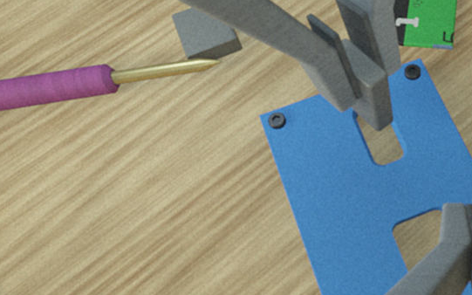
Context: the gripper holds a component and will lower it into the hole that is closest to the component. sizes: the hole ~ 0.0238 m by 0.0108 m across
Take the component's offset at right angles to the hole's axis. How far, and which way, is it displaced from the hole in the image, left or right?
2.6 mm left

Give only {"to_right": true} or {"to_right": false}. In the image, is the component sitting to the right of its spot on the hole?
{"to_right": false}

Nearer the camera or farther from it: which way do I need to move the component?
Nearer the camera.

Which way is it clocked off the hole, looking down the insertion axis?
Counterclockwise

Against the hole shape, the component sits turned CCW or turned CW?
CCW

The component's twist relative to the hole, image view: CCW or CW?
CCW

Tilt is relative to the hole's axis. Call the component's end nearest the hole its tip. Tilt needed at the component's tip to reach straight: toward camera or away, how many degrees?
Away, 5°

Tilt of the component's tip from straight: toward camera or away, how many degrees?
Toward, 5°

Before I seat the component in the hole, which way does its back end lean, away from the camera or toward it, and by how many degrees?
Away from the camera, by 5 degrees.
